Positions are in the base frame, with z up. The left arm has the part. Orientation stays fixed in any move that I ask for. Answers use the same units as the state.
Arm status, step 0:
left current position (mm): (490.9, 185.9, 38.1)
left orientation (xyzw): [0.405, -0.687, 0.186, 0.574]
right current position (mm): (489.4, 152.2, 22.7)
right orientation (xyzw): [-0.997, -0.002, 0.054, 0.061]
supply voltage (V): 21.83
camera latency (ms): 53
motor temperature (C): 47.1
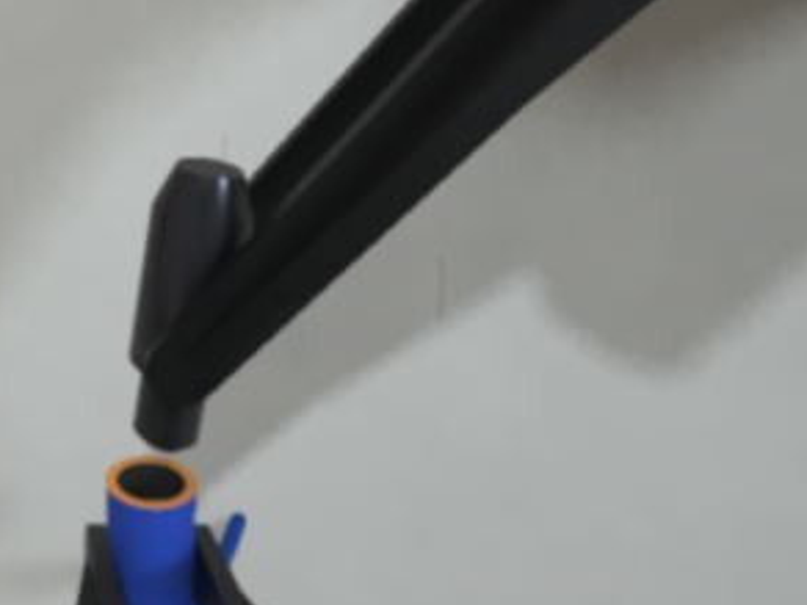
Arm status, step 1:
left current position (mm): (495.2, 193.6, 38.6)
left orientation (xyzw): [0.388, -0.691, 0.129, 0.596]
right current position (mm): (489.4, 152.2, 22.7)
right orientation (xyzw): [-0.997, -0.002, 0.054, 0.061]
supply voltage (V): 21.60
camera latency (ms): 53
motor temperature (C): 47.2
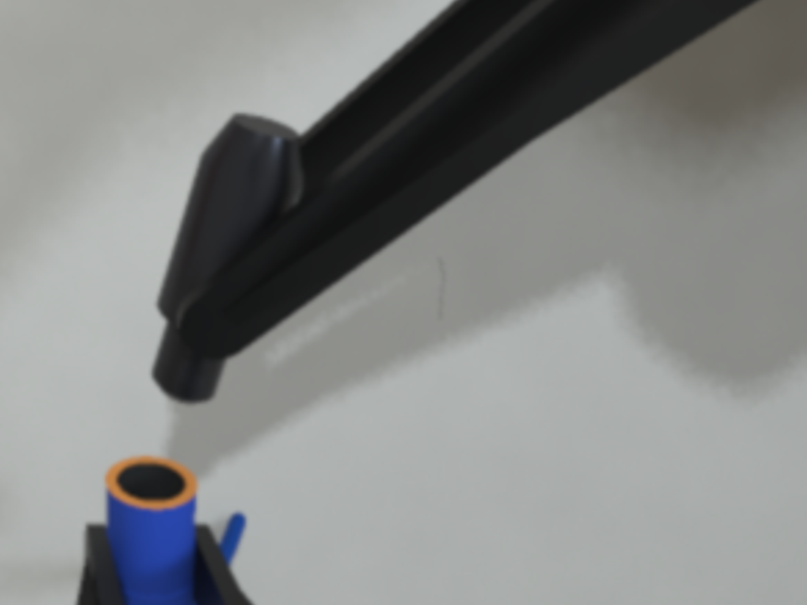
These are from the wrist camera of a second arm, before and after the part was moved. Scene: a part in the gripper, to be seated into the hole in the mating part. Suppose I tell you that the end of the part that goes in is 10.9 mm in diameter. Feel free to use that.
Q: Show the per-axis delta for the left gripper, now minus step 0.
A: (4.3, 7.7, 0.5)

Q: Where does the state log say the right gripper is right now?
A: (489.4, 152.2, 22.7)
